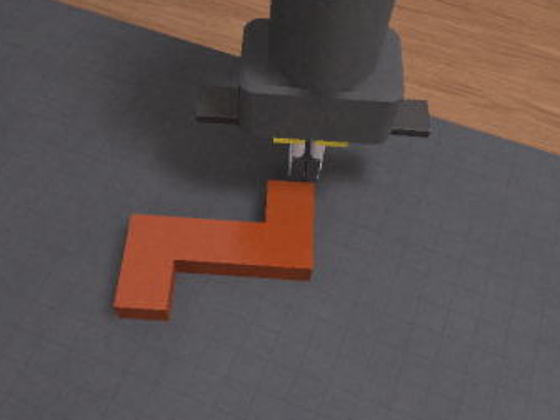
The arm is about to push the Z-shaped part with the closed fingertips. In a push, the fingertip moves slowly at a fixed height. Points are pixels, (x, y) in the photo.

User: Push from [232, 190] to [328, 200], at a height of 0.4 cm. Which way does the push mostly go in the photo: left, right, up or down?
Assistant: right

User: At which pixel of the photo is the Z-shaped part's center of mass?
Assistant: [220, 247]

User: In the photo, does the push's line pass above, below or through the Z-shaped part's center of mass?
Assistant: Above it

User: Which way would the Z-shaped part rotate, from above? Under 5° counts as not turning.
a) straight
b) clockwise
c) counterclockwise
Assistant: b
